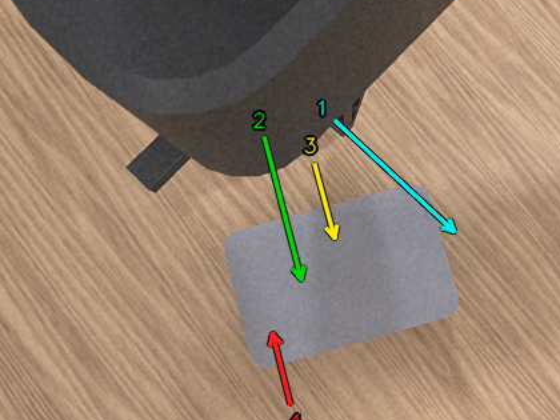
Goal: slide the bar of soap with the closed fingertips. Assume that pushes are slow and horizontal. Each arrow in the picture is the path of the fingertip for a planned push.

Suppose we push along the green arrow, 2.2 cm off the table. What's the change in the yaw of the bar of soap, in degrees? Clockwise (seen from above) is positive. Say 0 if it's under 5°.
-28
